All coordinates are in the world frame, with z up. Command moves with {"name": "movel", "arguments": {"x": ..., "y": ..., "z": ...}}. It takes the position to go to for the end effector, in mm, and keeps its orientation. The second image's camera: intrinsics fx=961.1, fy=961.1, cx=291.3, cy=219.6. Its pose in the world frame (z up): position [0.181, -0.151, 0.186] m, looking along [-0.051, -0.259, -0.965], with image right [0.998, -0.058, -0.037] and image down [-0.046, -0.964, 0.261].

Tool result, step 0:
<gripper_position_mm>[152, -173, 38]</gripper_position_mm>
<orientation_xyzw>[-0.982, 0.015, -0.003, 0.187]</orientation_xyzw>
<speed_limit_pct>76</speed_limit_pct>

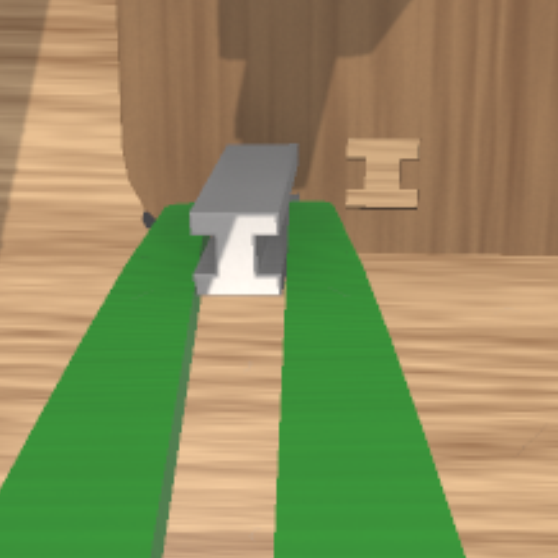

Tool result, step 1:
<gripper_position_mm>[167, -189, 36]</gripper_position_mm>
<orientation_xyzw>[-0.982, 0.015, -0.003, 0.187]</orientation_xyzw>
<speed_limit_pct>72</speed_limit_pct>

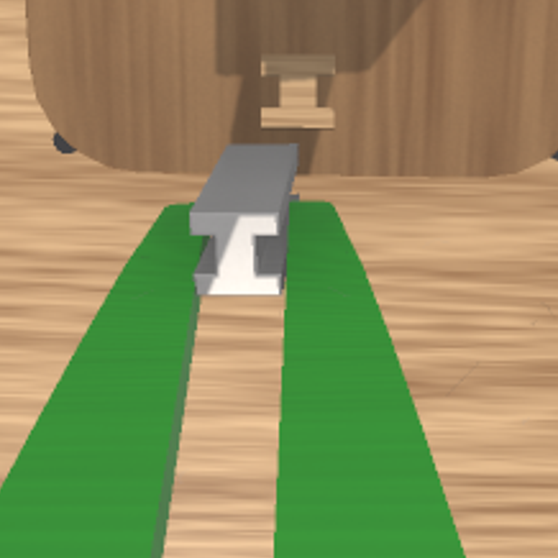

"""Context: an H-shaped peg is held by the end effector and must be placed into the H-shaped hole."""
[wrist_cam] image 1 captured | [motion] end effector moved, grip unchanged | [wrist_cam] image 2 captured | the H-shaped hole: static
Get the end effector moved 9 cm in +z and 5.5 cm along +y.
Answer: {"name": "movel", "arguments": {"x": 167, "y": -134, "z": 126}}
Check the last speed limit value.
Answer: 72%
